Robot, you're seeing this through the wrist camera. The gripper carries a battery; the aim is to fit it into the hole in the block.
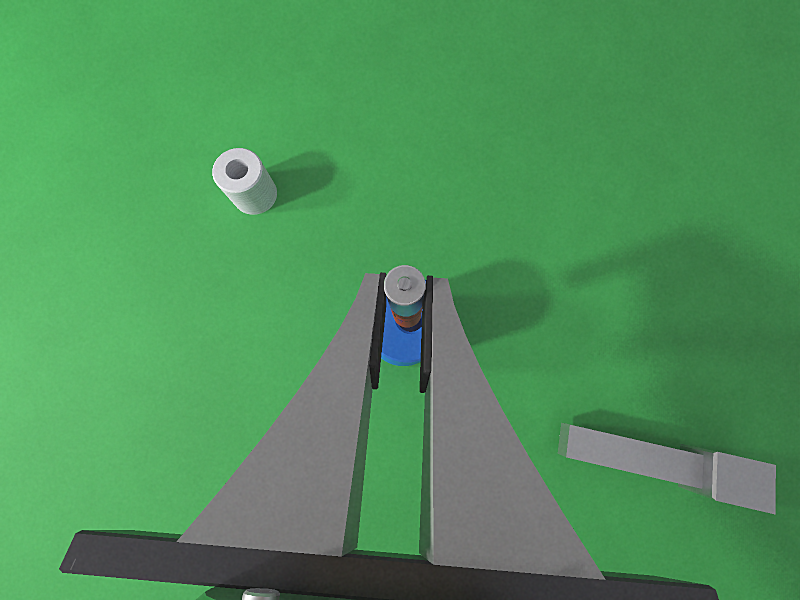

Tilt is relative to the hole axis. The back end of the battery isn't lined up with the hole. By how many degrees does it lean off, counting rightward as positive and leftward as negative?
-4°

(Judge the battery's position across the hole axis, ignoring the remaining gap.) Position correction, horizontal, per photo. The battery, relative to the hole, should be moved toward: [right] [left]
Right

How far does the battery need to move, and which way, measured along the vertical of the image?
1.5 mm toward the top

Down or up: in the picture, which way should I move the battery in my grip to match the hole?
up
